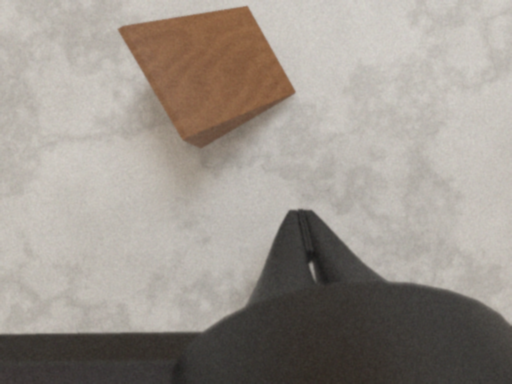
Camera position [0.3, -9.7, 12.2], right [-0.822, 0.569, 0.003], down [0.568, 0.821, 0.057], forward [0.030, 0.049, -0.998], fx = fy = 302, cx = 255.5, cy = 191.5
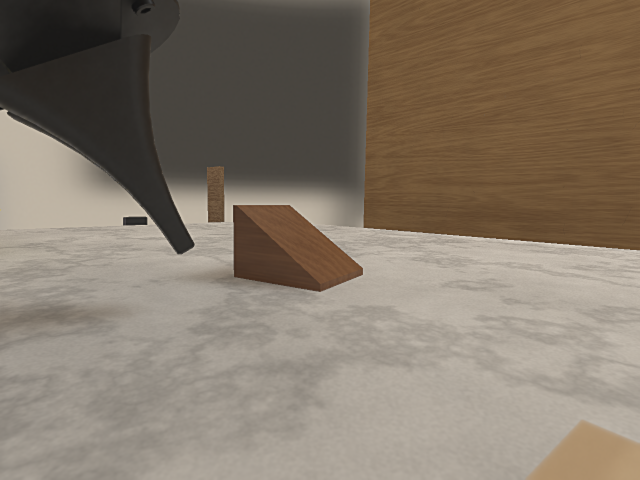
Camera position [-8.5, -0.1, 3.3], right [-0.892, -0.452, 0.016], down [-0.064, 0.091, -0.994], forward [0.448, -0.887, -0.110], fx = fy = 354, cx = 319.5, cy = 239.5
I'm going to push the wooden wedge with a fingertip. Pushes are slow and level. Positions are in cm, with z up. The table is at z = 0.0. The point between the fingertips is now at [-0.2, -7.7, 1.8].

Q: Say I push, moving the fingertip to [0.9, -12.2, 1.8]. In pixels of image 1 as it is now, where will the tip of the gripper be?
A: [198, 124]

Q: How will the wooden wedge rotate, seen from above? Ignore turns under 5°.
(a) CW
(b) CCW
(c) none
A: a

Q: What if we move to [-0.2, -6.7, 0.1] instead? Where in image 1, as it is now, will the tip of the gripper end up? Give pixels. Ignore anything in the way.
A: [308, 230]

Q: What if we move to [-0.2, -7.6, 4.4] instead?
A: [316, 231]

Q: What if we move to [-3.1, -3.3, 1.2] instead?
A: [431, 265]
